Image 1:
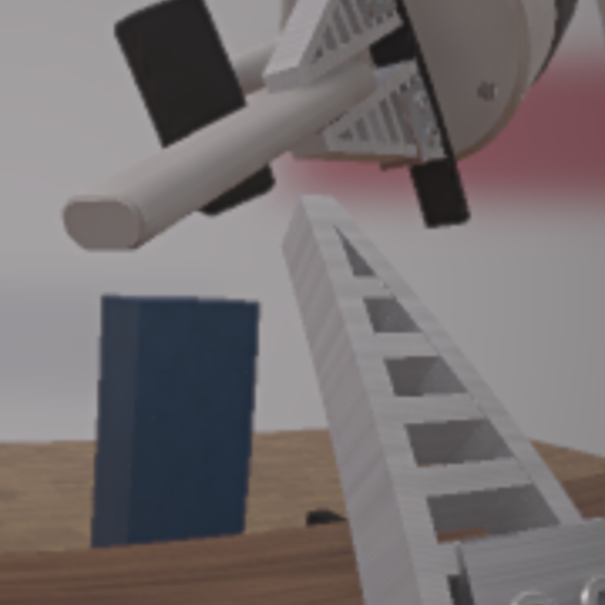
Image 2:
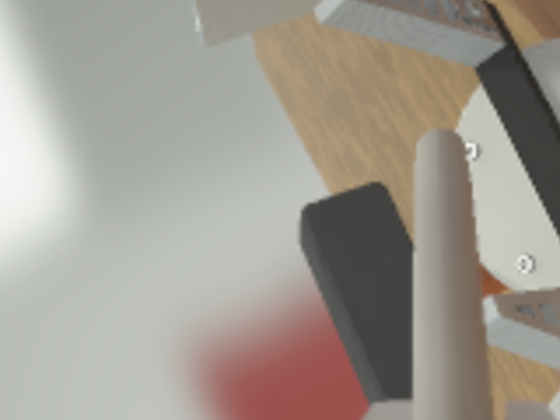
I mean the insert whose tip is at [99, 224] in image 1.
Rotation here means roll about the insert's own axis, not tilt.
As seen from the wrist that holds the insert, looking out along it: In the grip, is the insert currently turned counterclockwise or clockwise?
counterclockwise
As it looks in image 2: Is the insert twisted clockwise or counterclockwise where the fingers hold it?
counterclockwise
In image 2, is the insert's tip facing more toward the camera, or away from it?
away
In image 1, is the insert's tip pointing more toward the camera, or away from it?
toward
